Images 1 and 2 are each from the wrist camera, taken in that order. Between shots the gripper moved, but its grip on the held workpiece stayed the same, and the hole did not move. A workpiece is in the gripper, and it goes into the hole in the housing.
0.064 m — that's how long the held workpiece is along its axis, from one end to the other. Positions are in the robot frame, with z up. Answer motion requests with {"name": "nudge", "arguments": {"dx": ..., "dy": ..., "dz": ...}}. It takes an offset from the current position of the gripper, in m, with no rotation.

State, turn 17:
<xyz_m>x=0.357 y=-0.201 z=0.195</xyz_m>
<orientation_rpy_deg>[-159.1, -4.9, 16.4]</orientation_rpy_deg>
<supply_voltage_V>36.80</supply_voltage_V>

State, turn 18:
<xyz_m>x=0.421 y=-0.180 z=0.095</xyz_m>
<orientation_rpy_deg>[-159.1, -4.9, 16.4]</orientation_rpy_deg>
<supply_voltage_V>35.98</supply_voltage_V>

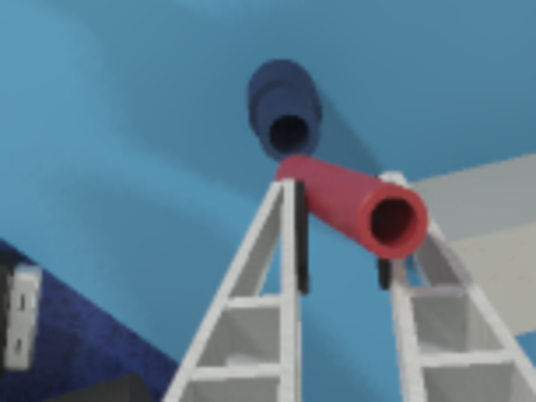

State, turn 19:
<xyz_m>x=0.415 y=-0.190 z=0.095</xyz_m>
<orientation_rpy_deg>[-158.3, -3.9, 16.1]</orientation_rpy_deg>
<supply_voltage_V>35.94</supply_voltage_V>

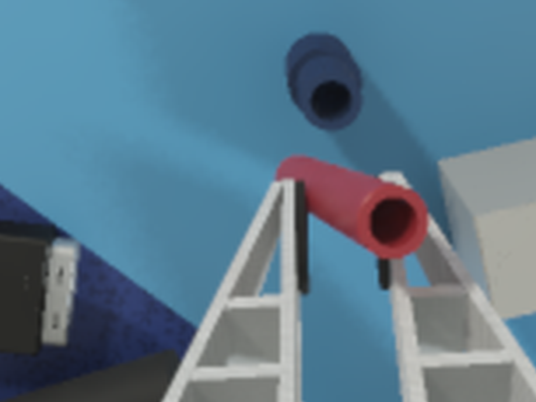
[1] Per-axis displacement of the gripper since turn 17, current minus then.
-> x=0.058 y=0.011 z=-0.100

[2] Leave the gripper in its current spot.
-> {"name": "nudge", "arguments": {"dx": 0.000, "dy": 0.000, "dz": 0.000}}
